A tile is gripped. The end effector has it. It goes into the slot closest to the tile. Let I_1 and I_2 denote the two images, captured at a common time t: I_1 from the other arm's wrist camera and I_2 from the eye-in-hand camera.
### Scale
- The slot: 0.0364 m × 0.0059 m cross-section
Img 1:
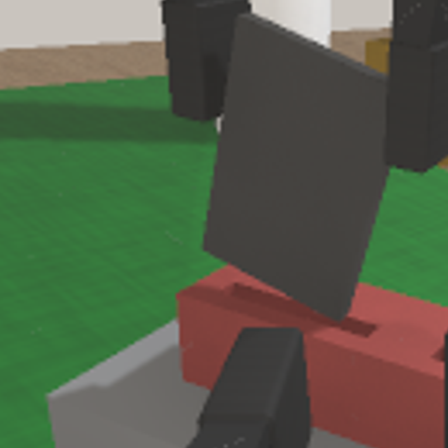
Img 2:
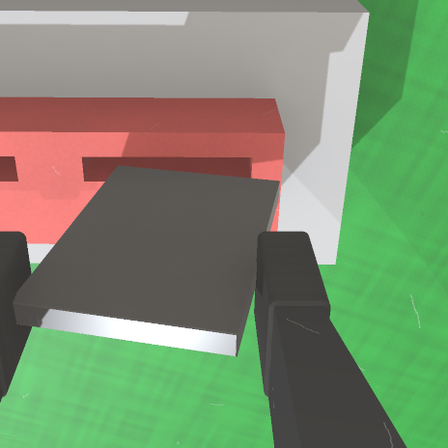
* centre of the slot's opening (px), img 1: [297, 308]
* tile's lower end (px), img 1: [274, 282]
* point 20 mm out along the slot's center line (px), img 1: [298, 220]
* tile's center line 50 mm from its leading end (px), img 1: [324, 52]
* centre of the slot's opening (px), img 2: [167, 169]
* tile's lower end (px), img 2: [197, 181]
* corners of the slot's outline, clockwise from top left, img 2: [81, 156], [252, 157], [251, 182], [84, 181]
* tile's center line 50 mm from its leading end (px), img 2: [121, 327]
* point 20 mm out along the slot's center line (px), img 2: [162, 214]
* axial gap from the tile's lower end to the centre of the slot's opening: 4 mm
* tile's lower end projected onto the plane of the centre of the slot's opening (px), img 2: [197, 173]
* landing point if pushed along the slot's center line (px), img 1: [274, 299]
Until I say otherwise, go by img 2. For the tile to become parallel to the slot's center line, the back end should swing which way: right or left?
right
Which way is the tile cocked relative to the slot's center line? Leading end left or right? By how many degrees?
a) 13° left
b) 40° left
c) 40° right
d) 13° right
d
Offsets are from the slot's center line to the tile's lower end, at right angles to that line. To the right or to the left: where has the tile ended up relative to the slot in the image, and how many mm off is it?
To the right, 7 mm
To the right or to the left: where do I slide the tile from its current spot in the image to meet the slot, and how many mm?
To the left, 7 mm
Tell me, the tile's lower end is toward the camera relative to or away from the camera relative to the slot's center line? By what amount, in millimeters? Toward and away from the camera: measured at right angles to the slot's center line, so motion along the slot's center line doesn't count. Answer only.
away, 1 mm
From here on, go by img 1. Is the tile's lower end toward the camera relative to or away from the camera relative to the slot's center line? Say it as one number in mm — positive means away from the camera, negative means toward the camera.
+4
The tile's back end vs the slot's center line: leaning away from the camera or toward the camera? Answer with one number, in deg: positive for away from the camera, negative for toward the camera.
-7
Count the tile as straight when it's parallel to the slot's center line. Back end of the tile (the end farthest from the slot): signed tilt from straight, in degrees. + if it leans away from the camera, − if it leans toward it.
-7°
